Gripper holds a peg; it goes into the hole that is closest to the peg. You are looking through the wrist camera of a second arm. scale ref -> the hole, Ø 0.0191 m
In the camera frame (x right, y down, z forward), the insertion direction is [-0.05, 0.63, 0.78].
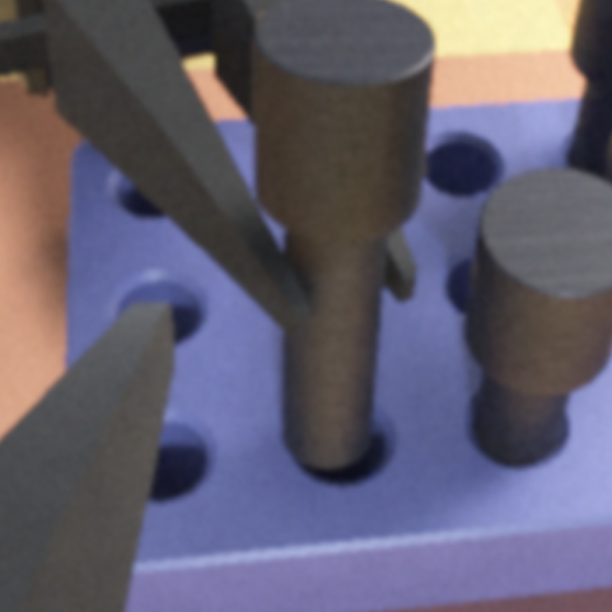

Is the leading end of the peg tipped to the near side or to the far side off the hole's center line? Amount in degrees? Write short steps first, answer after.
If it were straight, the peg would be seen about 31° from end-on
It's seen about 42° from end-on
Its top leans 42 - 31 = 11° to the far side, so its leading end points to the near side
=> Near side, 11°
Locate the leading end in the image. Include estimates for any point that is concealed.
[325, 436]
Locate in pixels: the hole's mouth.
[342, 438]
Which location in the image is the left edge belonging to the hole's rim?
[297, 437]
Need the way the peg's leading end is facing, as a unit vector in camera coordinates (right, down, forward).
[-0.07, 0.77, 0.64]
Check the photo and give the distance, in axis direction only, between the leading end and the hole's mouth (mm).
3.6 mm
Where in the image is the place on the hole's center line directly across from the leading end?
[342, 430]
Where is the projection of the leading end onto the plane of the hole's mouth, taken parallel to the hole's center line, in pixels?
[325, 445]
